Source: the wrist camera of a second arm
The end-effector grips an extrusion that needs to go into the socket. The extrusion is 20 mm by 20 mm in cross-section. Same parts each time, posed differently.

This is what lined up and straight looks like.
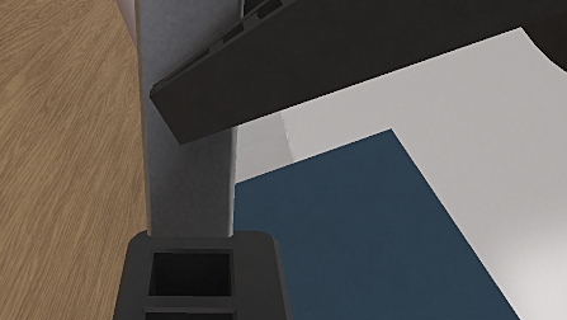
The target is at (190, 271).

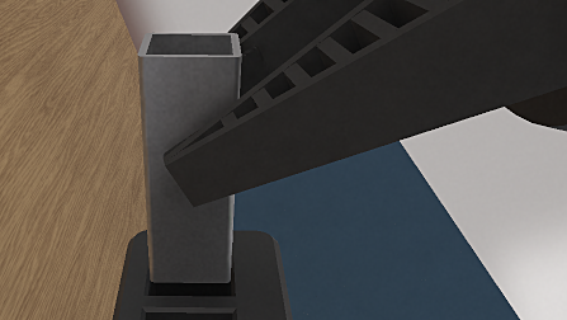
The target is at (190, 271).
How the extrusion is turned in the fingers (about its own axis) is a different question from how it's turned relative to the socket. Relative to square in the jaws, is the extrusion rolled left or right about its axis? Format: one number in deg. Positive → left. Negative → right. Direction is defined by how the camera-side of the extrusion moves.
+9

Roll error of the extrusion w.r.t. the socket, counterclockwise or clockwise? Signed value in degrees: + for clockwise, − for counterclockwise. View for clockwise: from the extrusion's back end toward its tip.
0

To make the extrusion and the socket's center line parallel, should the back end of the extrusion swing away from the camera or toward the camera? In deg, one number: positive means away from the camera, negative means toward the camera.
0

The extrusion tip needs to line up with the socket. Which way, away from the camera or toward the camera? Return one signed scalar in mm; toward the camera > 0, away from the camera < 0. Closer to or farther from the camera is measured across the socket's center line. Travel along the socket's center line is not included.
-0.1

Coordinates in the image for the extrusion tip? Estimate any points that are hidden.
(191, 261)

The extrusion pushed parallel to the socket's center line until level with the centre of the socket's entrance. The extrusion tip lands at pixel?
(191, 271)

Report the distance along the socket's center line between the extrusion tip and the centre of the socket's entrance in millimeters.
3.0 mm

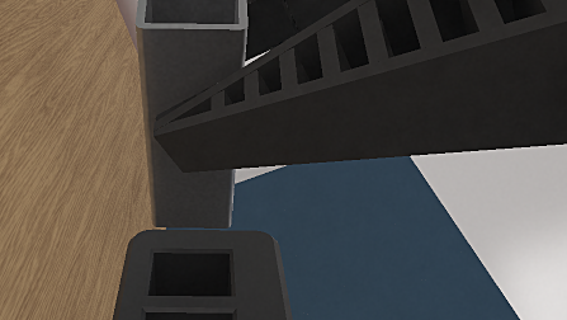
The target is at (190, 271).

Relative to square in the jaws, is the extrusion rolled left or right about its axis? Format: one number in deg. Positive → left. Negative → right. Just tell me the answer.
0

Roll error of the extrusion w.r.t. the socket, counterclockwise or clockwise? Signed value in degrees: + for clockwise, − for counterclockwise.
0

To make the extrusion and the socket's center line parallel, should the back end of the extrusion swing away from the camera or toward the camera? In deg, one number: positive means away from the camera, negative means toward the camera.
+19

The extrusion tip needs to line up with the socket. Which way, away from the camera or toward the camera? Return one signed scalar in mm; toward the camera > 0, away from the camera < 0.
+10.8

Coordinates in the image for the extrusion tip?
(192, 198)

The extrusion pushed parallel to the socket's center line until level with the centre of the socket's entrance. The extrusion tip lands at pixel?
(192, 249)

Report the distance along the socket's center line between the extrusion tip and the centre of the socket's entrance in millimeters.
15.2 mm

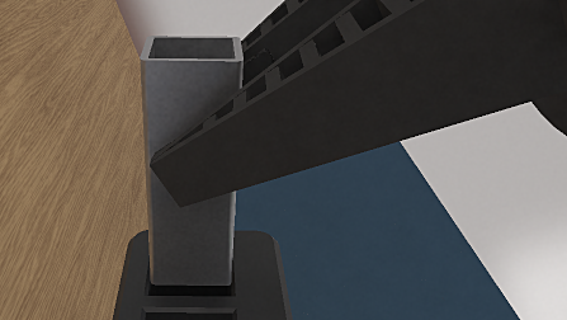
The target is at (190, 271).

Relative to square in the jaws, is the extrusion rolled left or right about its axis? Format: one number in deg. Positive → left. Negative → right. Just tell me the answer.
-3

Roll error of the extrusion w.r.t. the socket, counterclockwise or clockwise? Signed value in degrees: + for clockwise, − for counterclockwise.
0

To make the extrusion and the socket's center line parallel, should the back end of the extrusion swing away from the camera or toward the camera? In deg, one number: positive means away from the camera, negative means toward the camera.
0

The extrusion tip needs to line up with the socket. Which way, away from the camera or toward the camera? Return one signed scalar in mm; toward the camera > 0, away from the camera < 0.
-0.2

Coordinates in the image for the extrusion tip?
(191, 263)

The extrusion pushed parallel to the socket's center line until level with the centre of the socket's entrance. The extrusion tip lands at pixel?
(191, 271)

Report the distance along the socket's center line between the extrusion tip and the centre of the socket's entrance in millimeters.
2.4 mm

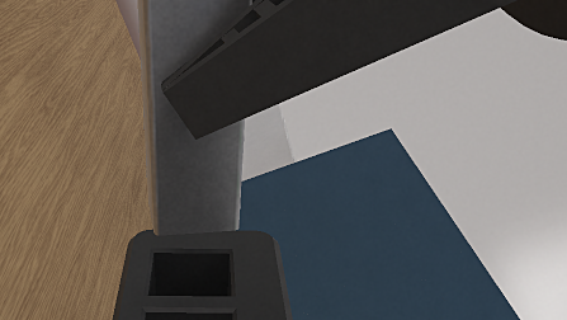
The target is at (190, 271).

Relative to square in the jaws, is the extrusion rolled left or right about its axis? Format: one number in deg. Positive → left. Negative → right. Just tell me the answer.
0

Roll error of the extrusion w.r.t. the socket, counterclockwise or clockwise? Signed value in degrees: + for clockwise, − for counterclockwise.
-9

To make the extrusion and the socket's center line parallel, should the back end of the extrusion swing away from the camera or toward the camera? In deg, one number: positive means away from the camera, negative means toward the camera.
0

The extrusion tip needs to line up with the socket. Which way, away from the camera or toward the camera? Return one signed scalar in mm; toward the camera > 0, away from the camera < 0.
-0.1

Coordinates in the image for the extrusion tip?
(191, 213)

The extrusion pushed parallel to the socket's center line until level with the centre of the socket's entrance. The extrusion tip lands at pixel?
(191, 271)

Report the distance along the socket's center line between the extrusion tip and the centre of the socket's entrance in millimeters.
16.8 mm

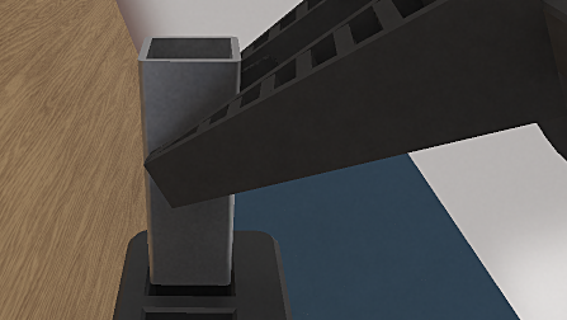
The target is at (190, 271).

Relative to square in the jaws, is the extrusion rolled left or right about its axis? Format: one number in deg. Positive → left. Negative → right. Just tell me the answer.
-7

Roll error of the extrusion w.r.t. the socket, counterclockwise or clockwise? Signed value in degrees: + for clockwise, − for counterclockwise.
0

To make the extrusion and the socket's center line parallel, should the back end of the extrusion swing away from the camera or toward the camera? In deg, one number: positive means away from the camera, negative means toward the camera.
0

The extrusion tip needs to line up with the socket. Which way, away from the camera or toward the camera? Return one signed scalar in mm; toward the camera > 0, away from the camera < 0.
+0.1

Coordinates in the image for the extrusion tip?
(191, 263)

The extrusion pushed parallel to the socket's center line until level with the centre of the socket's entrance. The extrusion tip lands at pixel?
(191, 270)

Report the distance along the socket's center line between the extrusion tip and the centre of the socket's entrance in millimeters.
2.3 mm

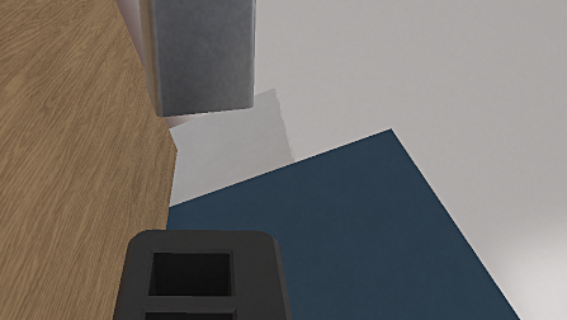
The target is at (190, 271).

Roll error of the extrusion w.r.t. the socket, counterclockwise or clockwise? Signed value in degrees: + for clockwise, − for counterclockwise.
-11

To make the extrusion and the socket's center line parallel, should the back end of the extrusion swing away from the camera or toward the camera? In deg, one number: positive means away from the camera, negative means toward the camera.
0

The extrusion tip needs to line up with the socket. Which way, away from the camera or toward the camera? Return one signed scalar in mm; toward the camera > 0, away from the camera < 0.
-0.9

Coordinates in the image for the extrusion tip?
(197, 97)

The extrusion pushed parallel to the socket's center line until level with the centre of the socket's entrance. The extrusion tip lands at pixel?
(196, 272)

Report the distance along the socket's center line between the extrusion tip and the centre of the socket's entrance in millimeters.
44.1 mm

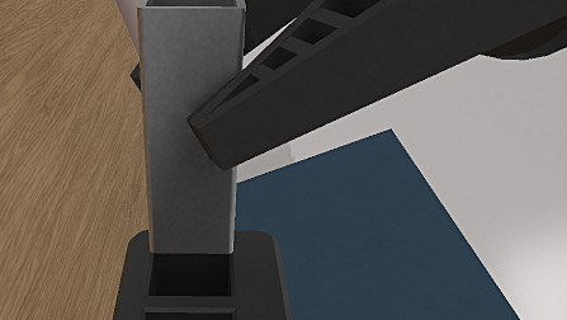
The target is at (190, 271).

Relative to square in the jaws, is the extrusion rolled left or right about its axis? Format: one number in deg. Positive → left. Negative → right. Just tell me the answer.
+26

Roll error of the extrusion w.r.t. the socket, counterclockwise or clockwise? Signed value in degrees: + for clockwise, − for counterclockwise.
0

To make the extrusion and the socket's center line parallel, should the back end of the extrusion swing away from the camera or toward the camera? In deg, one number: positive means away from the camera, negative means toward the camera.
0

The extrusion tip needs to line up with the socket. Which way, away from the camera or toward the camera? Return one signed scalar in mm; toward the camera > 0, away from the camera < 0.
+0.2

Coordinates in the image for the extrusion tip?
(192, 232)

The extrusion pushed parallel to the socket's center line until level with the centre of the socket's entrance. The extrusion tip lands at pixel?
(192, 270)

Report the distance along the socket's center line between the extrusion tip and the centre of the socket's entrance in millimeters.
11.3 mm
